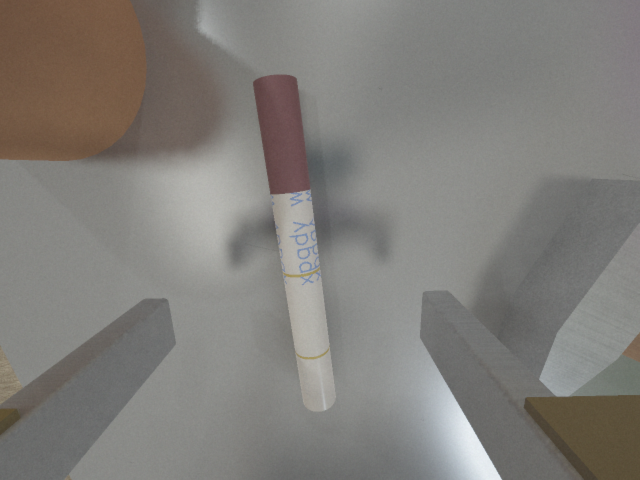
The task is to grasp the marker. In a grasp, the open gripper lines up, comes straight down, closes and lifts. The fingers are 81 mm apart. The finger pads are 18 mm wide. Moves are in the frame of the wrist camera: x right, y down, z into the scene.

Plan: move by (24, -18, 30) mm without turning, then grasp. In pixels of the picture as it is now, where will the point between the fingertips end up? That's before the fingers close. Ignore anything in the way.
(356, 256)

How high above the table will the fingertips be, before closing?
5 mm

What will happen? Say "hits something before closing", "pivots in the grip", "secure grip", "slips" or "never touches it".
secure grip
